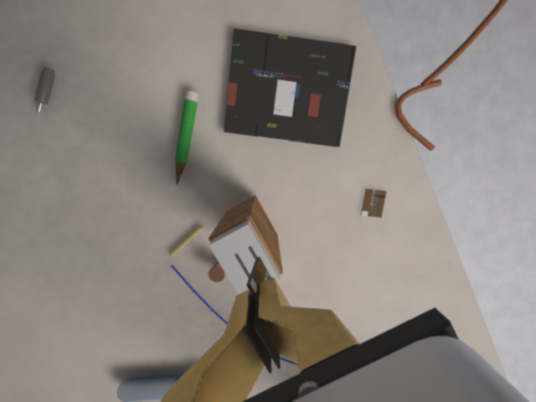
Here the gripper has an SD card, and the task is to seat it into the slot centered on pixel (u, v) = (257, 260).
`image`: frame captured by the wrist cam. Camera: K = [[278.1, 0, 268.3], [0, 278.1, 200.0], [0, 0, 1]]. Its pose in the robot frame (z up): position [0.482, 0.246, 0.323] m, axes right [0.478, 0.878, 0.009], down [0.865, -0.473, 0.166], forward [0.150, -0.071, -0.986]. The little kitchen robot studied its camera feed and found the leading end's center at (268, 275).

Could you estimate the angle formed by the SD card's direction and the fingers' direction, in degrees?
6.1°
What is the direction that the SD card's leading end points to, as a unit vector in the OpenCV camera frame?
[0.09, -0.16, 0.98]
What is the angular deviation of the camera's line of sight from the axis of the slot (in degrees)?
21.8°
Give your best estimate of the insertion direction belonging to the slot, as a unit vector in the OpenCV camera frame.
[-0.01, -0.17, 0.99]
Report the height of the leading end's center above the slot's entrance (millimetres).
57 mm
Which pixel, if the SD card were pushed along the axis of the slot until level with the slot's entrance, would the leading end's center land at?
(268, 242)
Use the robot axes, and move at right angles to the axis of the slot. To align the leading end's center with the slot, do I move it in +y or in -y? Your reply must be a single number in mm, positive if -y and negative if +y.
14
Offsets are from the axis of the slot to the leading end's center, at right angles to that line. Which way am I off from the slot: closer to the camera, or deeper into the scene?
Closer to the camera.
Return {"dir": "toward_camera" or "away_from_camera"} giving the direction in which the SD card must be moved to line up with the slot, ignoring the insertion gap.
{"dir": "away_from_camera"}
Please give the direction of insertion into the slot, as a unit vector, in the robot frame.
[0.00, 0.00, -1.00]
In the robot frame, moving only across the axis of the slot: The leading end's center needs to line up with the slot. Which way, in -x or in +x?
+x
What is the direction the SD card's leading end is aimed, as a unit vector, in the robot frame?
[0.05, 0.09, -0.99]
